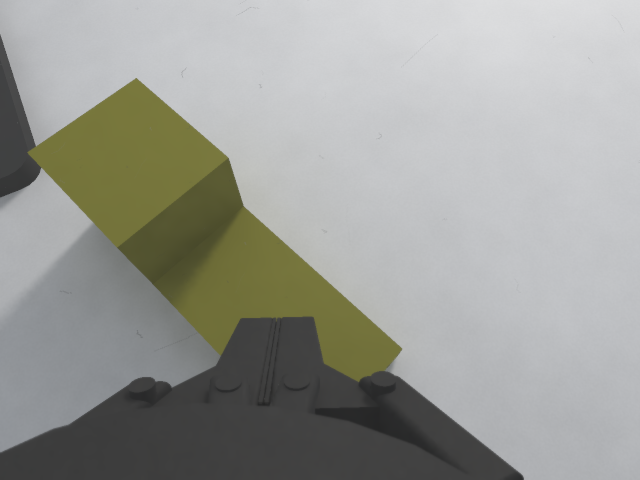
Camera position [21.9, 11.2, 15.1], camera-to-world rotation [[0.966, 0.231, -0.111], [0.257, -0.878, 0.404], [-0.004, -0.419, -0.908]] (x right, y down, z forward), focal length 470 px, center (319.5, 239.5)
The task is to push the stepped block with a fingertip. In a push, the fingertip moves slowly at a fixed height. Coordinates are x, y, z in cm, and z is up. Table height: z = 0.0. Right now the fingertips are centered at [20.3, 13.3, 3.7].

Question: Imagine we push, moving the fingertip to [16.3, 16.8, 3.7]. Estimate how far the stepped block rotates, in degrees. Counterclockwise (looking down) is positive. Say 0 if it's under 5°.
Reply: 0

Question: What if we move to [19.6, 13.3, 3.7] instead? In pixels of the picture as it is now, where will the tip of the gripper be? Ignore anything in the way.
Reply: [251, 341]

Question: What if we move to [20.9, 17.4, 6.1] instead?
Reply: [349, 156]

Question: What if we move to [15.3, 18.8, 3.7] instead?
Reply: [175, 127]
